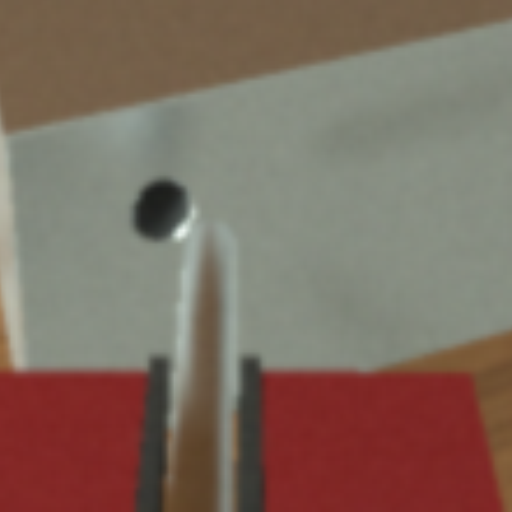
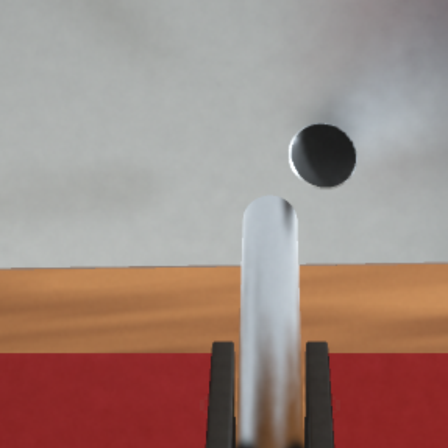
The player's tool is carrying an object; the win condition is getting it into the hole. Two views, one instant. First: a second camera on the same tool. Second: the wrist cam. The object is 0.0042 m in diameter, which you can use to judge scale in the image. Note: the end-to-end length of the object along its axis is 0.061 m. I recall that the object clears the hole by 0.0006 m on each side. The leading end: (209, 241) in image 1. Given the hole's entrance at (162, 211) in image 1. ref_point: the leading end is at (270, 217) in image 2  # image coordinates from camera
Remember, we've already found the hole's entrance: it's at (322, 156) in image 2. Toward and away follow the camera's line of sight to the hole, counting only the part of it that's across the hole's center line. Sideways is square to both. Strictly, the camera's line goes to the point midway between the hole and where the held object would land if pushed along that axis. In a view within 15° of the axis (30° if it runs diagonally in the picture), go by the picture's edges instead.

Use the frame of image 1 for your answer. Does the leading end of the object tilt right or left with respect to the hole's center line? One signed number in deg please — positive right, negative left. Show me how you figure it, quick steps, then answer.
Leading end at (209, 241)
30 mm back along its center line: (200, 495)
If it were straight, that would be at (316, 486)
The difference has a component of 112.7 px left
At about 16.66 px/mm, that's 112.7 / 16.66 = 6.8 mm
Its rear end leans asin(6.8 / 30) = 13° that way, so its leading end points right
Answer: 13

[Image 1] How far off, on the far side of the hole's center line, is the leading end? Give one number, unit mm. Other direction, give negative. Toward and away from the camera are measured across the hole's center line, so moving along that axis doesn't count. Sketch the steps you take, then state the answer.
Image 1: leading end at (209, 241), hole at (162, 211)
Image 2: leading end at (270, 217), hole at (322, 156)
Let g be the gap along the axis, d the offset away from image 1's camera, and s the offset to the right in image 1
s ≈ 2.6 mm
In image 1 it looks 3.8 mm out along the axis: 0.5 g + 0.87 d - 0.01 s = 3.8
In image 2 it looks 6.1 mm out along the axis: 0.41 g - 0.54 d + 0.74 s = 6.1
Solving: g = 9.1 mm, d = -0.8 mm
Answer: -0.8

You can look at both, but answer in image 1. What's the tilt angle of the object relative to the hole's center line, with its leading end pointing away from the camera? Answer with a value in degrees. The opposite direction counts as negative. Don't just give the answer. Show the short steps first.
Leading end at (209, 241)
30 mm back along its center line: (200, 495)
If it were straight, that would be at (316, 486)
The difference has a component of 44.9 px toward the camera
At about 14.47 px/mm, that's 44.9 / 14.47 = 3.1 mm
Its rear end leans asin(3.1 / 30) = 6° that way, so its leading end points away from the camera
Answer: 6

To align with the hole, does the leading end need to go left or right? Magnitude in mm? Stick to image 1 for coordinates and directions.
left, 2.6 mm

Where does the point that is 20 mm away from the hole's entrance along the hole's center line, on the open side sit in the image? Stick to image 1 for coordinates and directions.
(215, 344)

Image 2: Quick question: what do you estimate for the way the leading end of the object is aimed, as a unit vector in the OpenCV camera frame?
[0.00, -0.53, 0.85]

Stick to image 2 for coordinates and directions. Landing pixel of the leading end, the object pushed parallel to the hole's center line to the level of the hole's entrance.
(297, 176)

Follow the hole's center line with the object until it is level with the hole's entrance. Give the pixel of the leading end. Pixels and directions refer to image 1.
(186, 187)
